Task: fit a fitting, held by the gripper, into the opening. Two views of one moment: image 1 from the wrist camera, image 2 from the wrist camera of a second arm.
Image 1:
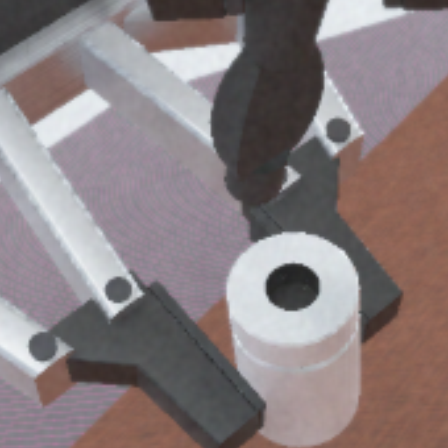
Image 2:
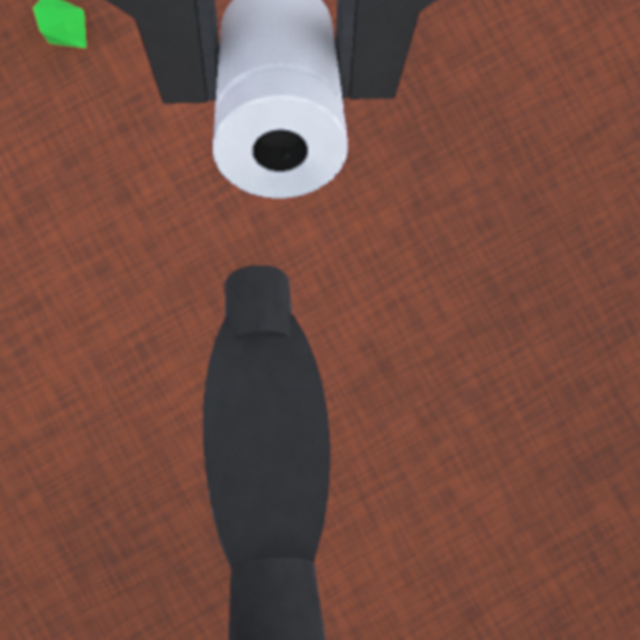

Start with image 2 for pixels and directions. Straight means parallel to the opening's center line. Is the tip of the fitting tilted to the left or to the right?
The tip is tilted to the left.
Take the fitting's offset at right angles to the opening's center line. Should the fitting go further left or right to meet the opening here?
right
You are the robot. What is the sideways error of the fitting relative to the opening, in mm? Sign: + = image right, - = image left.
-3.4 mm
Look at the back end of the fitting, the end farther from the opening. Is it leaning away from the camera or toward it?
Away
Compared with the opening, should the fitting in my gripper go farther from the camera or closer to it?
It should go farther from the camera.
